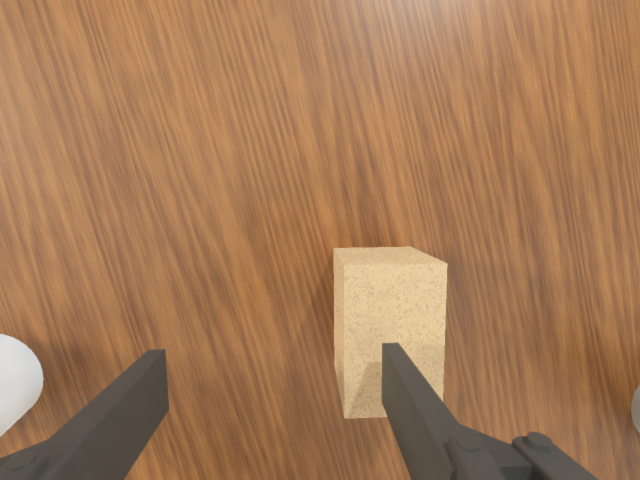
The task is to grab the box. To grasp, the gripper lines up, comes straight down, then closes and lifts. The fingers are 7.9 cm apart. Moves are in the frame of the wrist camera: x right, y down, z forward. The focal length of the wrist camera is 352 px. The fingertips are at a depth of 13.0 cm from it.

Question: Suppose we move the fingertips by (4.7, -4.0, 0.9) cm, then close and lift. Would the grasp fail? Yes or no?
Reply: No

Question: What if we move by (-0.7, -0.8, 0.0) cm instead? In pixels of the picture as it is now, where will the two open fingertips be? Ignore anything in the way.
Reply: (149, 358) and (364, 352)

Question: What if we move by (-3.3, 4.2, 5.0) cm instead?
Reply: (144, 422) and (300, 417)

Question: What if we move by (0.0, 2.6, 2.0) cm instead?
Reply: (188, 423) and (373, 416)

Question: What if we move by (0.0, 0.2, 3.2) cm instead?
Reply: (197, 357) and (369, 352)

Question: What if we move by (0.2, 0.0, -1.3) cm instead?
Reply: (155, 395) and (394, 387)

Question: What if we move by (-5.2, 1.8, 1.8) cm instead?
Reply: (62, 405) and (252, 398)

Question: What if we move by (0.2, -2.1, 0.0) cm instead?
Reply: (173, 323) and (387, 318)
